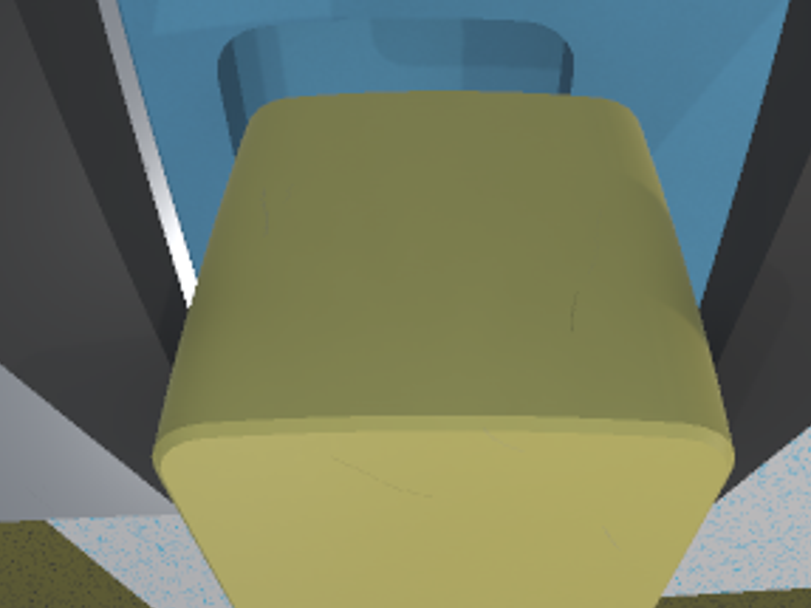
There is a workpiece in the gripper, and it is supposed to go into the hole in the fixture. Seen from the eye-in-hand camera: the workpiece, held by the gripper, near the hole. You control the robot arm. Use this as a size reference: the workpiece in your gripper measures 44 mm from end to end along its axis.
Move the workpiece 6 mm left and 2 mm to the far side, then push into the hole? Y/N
Yes. It's already straight, so go ahead.
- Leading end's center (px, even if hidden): [443, 237]
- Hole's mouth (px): [397, 160]
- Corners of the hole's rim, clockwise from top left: [208, 32], [580, 25], [543, 278], [261, 281]
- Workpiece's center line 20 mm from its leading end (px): [443, 358]
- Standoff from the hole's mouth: 20 mm
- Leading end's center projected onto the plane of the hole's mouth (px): [443, 149]
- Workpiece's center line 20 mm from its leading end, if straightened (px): [443, 358]
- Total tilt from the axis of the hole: 0.0 deg
